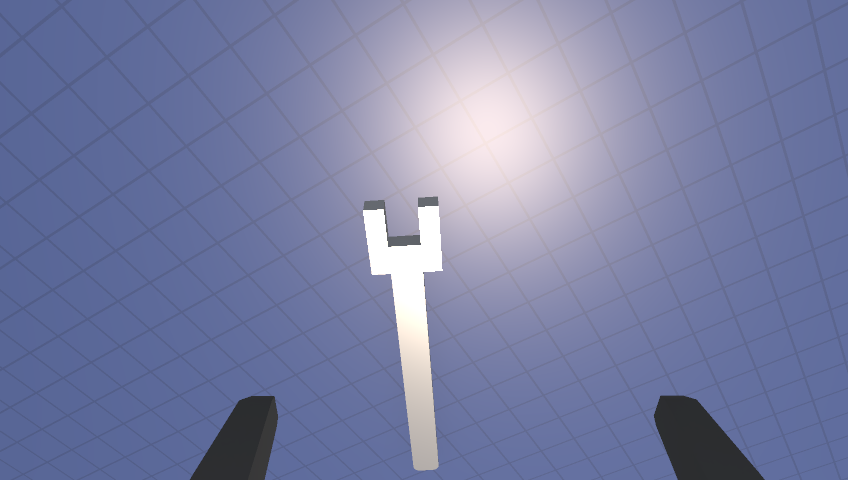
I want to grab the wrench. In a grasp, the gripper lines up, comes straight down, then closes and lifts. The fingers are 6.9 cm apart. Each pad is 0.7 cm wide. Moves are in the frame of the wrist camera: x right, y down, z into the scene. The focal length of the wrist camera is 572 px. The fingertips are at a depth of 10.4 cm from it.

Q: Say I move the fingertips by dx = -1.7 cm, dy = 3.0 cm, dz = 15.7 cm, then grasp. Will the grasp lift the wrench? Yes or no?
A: No

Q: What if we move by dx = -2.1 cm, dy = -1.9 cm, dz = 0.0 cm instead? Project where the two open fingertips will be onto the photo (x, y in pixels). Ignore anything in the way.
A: [158, 299] and [540, 299]

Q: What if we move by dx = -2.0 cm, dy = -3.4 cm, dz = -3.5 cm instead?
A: [29, 204] and [609, 206]

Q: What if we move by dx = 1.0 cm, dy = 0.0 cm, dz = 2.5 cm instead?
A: [351, 373] and [656, 373]
